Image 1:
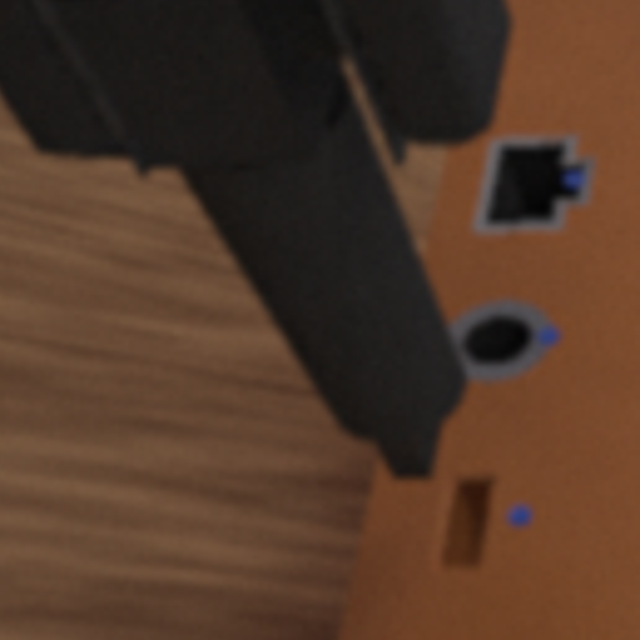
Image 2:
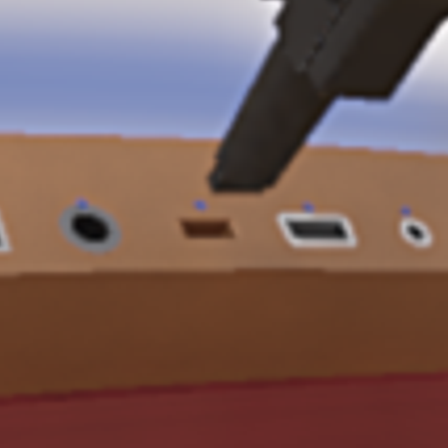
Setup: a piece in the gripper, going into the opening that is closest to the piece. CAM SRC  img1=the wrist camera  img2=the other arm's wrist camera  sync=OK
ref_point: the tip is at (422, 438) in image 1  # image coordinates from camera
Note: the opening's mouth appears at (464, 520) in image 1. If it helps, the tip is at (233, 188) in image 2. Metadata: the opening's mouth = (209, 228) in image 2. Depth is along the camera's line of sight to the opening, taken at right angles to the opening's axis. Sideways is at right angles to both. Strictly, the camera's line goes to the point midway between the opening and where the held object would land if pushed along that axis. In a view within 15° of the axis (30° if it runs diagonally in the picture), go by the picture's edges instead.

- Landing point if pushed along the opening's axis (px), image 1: (464, 520)

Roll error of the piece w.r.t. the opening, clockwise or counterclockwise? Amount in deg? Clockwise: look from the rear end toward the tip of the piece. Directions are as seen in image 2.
0°
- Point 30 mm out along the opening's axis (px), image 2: (284, 105)

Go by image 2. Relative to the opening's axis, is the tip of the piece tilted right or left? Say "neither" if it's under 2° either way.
neither
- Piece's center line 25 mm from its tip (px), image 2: (299, 81)
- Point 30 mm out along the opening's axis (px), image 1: (326, 248)
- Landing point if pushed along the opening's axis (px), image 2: (209, 228)
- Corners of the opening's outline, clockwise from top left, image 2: (180, 220), (231, 220), (237, 236), (186, 235)
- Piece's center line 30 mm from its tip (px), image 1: (265, 128)
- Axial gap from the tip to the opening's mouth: 10.3 mm
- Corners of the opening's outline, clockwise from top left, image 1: (452, 478), (491, 476), (476, 563), (436, 564)
